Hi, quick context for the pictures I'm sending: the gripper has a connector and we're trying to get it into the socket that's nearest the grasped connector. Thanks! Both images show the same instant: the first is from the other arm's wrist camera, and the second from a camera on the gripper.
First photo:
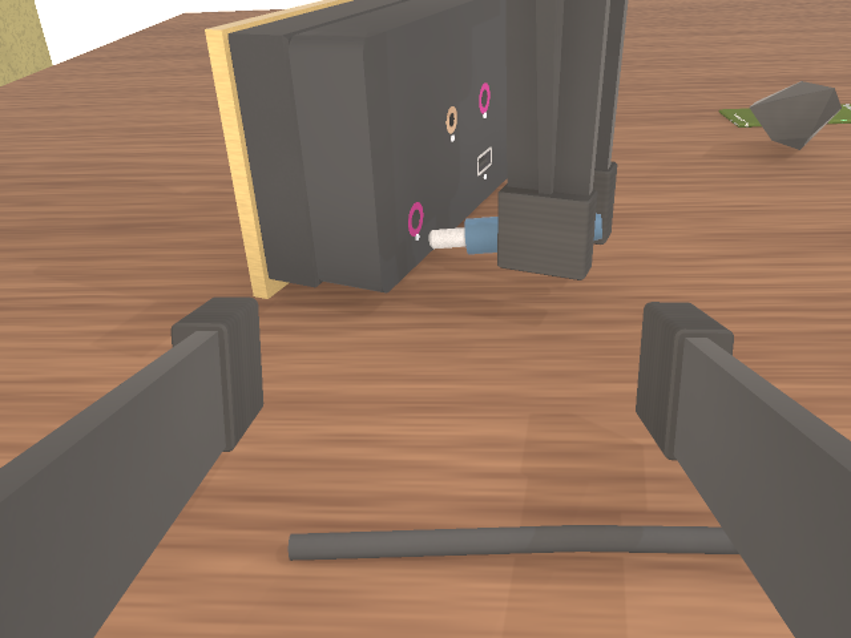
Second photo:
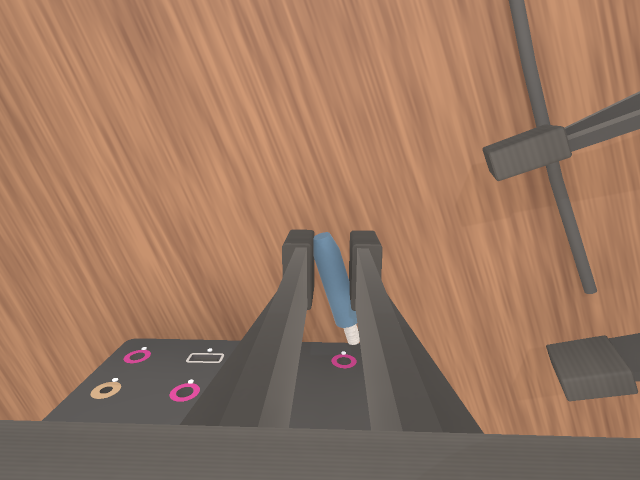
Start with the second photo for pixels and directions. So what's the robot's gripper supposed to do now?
Swing the connector's rear end 16.3 degrees to the right and 7.2 degrees away from the viewer, pivoting on its tip. Move the connector 4 mm to the left and 4 mm toward the viewer. Then slide it straight in.
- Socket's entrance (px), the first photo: (415, 219)
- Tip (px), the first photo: (430, 239)
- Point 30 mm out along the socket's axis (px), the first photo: (511, 232)
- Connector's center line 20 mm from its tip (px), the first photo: (498, 234)
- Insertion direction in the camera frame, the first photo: [-0.91, -0.18, 0.38]
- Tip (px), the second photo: (354, 342)
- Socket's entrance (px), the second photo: (343, 361)
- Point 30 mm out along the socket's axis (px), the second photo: (345, 293)
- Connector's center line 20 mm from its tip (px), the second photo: (341, 301)
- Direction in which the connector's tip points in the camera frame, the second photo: [0.29, 0.90, 0.33]
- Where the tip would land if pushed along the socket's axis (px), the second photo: (354, 356)
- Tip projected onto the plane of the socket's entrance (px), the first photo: (409, 236)
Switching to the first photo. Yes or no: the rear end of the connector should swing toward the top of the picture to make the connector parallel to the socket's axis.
No
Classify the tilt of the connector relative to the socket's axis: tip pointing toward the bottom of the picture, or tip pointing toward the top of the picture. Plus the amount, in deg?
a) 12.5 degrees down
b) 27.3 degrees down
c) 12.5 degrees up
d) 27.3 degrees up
a
